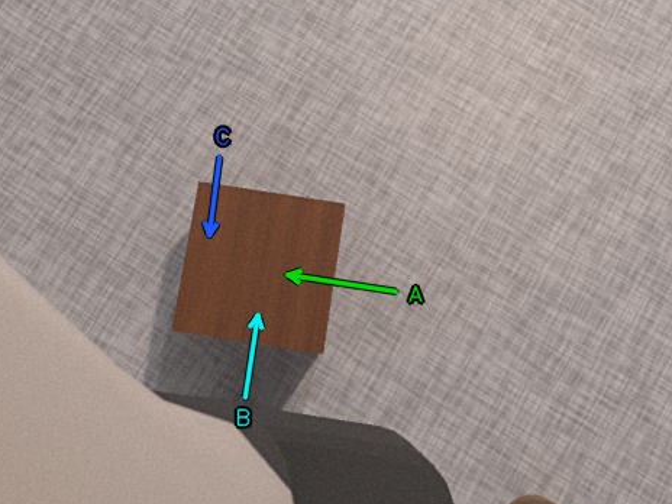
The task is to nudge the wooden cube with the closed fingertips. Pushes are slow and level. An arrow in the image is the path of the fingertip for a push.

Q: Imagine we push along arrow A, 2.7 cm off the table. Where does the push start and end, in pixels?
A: From (395, 291) to (288, 274)

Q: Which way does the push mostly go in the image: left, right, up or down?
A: left

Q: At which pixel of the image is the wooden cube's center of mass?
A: (263, 272)

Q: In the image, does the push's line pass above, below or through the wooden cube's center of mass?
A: Through it

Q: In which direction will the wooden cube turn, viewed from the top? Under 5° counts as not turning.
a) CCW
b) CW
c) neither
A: c
